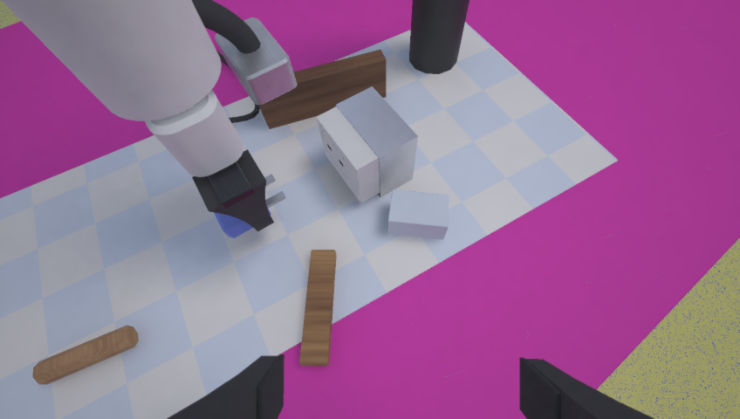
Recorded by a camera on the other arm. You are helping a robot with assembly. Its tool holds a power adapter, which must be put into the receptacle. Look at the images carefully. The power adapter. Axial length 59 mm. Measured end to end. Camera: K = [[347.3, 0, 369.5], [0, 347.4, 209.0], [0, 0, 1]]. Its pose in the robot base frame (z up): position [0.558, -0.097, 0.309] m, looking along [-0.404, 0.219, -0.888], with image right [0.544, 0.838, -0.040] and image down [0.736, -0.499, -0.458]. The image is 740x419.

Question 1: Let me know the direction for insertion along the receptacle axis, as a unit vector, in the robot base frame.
[0.00, 1.00, 0.00]

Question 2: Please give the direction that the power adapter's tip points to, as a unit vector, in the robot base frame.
[0.00, 1.00, 0.00]

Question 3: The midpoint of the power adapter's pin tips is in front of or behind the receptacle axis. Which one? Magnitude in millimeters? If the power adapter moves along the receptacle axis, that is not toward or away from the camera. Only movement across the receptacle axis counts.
Can't tell exactly from this view: somewhere between 7.0 mm in front and 12.0 mm behind. A closer look or another angle would help.

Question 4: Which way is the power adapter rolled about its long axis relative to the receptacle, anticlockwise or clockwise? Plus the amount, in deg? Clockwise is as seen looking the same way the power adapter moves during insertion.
0°

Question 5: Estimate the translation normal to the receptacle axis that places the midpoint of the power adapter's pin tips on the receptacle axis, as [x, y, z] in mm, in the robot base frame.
[0.0, 0.0, 0.2]

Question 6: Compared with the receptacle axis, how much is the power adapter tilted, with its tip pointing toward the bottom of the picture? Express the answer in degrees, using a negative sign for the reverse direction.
0

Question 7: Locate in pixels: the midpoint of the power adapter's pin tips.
[278, 185]

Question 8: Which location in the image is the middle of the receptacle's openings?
[335, 155]

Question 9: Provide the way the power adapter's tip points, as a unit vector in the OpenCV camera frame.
[0.84, -0.50, 0.22]

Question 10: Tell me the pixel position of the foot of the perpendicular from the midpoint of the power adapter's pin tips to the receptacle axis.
[278, 185]

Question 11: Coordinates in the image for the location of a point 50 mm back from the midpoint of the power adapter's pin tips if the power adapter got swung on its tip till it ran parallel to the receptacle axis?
[227, 213]

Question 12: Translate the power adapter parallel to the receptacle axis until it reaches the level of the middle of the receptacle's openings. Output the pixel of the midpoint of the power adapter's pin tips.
[335, 155]
